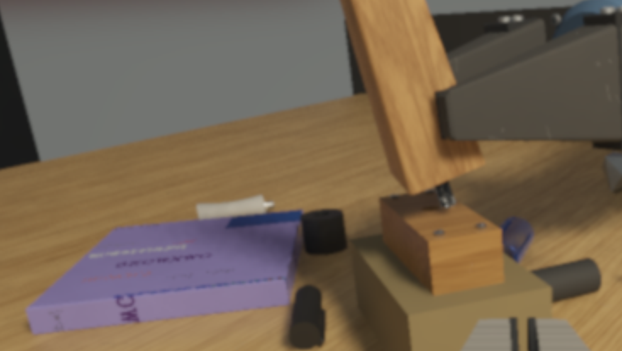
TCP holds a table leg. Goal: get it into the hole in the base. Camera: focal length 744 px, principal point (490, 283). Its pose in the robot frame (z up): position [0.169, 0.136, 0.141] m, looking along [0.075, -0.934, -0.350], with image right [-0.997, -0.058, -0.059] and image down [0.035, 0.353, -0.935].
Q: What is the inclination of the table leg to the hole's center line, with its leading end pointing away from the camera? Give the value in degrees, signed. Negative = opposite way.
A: +10
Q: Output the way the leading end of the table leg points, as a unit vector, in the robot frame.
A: [-0.19, -0.21, -0.96]
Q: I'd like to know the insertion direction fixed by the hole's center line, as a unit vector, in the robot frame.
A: [0.00, 0.00, -1.00]
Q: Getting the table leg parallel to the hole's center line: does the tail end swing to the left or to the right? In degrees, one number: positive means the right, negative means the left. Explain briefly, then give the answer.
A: Leading end at (448, 205)
50 mm back along its center line: (406, 78)
If it were straight, that would be at (437, 68)
The difference has a component of 31.4 px to the left
At about 2.85 px/mm, that's 31.4 / 2.85 = 11.0 mm
Its tail end leans asin(11.0 / 50) = 13° that way, so its leading end points to the right
Final answer: +13
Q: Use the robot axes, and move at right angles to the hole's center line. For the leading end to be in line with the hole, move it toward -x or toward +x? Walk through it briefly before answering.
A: Move to the right ≈ -7.1 mm, along [-0.99, -0.14, 0.00]
Move further from the camera ≈ 10.2 mm, along [0.14, -0.99, 0.00]
x: -7.1 × -0.99 + 10.2 × 0.14 = 8.5 mm
Final answer: +x
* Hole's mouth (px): (430, 208)
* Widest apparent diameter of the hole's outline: 18 px
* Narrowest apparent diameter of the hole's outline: 5 px
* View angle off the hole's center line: 76°
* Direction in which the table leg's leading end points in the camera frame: [0.26, 0.82, 0.51]
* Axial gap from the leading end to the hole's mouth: 3.5 mm
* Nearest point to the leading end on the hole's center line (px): (429, 200)
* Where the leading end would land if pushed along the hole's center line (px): (449, 213)
